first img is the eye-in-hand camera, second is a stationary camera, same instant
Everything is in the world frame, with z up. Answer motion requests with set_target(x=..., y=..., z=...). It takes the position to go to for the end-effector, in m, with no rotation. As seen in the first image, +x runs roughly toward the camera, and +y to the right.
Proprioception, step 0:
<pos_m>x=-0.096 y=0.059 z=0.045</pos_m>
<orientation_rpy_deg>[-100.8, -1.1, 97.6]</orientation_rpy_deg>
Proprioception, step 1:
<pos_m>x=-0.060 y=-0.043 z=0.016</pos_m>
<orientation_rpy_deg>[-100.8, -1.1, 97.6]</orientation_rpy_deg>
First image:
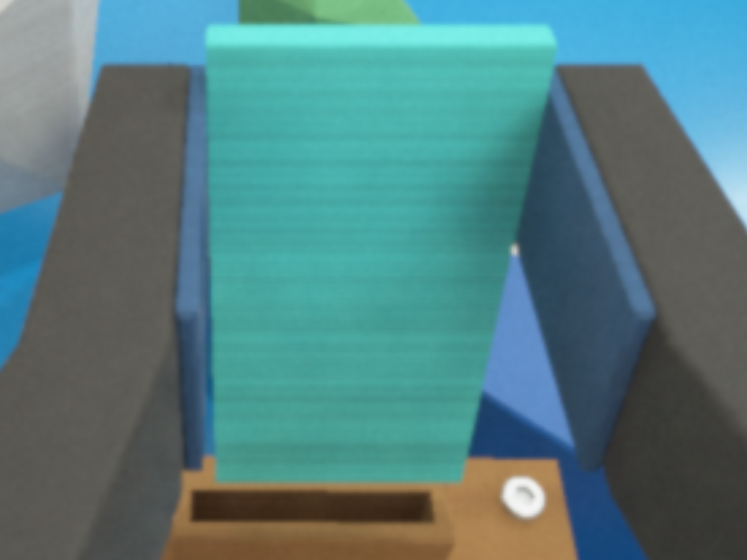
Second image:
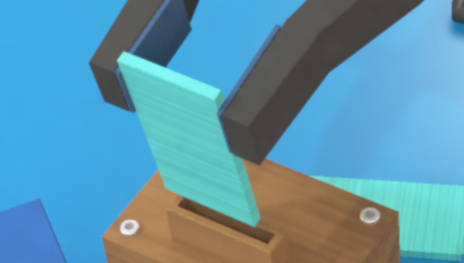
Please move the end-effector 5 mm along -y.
set_target(x=-0.060, y=-0.048, z=0.016)
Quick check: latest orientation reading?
[-100.8, -1.1, 97.6]
